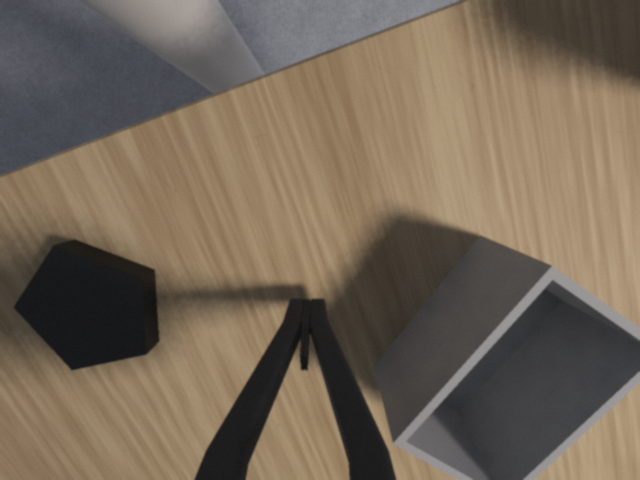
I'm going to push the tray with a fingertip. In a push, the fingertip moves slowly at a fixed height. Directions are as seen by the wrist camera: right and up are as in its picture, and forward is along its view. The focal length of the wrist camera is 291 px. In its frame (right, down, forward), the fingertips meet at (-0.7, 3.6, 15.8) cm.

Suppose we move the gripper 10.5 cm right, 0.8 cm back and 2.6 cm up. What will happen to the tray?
It slides, and turns clockwise by about 30° (seen from above).
